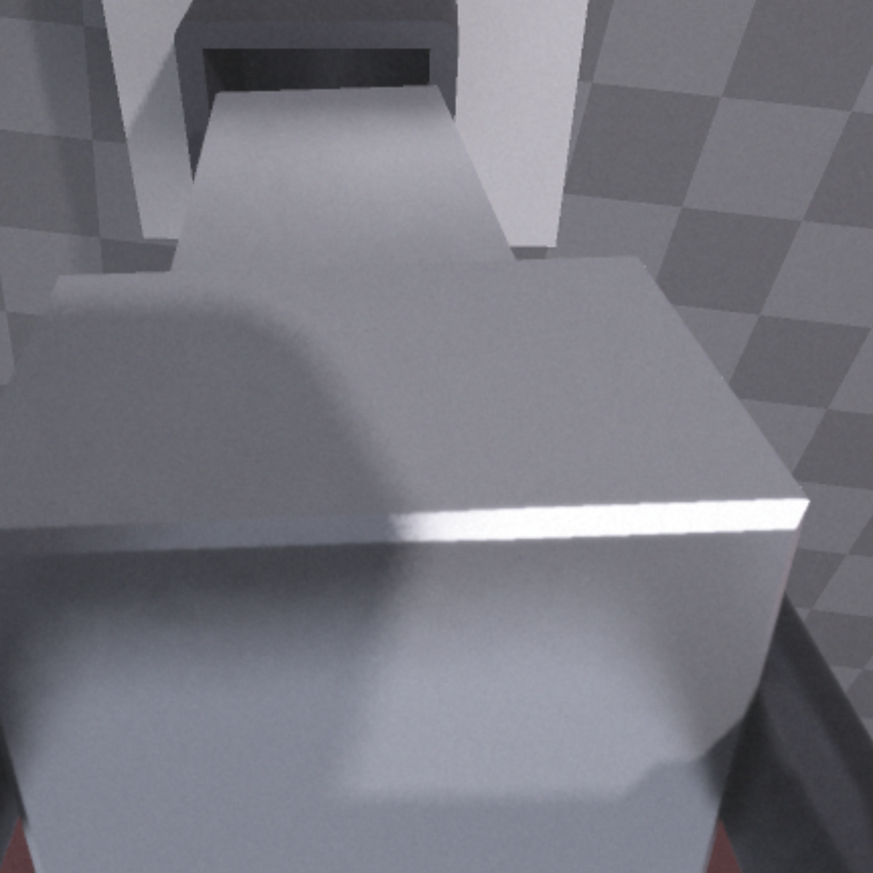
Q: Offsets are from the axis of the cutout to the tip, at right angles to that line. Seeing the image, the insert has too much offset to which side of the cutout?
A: The right

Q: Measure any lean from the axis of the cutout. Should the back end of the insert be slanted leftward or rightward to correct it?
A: It should be slanted leftward.

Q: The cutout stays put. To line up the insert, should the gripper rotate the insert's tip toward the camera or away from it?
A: Rotate the tip 10° toward the camera.
